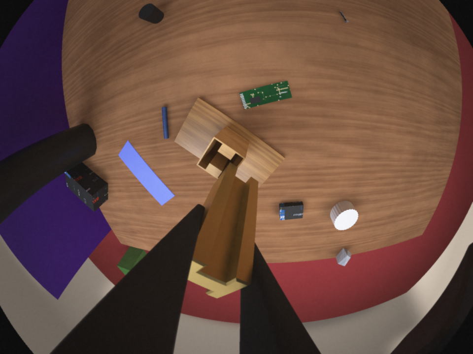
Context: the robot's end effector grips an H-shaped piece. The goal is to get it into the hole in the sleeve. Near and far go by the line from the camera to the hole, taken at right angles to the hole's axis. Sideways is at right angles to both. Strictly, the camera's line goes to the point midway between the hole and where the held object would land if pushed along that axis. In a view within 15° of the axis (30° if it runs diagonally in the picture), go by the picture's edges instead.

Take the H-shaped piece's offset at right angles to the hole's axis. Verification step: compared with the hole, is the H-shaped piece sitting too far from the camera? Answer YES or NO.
YES
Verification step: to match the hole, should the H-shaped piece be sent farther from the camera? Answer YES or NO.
NO
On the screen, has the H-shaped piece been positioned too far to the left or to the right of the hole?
It has been positioned too far to the right.
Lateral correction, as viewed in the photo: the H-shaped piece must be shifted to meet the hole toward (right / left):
Left
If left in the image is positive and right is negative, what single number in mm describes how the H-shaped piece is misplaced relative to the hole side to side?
-23 mm
